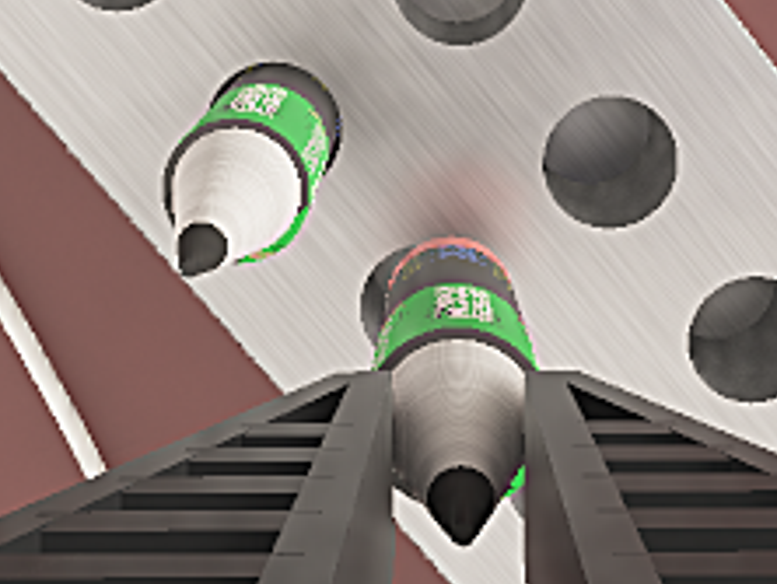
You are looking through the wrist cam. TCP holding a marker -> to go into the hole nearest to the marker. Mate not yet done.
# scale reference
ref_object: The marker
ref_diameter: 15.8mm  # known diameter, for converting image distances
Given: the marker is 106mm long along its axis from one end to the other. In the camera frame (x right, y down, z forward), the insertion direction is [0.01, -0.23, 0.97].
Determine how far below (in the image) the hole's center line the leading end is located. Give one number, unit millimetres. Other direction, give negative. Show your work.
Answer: Leading end at (450, 297), hole at (425, 308)
Gap along the axis ≈ 10.5 mm
Pushed straight in, it lands at (450, 277)
Its miss has a component of 30.9 px toward the top of the picture
Scale that way ≈ 7.27 px/mm
Offset = 30.9 / 7.27 = 4.3 mm
So: -4.3

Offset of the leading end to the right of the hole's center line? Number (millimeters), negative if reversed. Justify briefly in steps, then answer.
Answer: Leading end at (450, 297), hole at (425, 308)
Gap along the axis ≈ 10.5 mm
Pushed straight in, it lands at (450, 277)
Its miss has a component of 24.4 px to the right
Scale that way ≈ 7.53 px/mm
Offset = 24.4 / 7.53 = 3.2 mm
So: 3.2

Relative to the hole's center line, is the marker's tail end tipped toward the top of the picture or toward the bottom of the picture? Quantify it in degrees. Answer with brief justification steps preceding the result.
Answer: Leading end at (450, 297)
50 mm back along its center line: (454, 371)
If it were straight, that would be at (453, 430)
The difference has a component of 58.4 px toward the top of the picture
At about 9.8 px/mm, that's 58.4 / 9.8 = 6.0 mm
Its tail end leans asin(6.0 / 50) = 7° that way, so its leading end points toward the bottom of the picture
So: 7 degrees up

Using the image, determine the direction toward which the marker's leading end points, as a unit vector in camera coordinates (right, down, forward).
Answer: [0.01, -0.11, 0.99]

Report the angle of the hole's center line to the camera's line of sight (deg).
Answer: 15

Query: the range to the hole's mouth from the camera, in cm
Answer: 22.3 cm

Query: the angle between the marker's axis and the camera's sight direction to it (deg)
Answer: 8
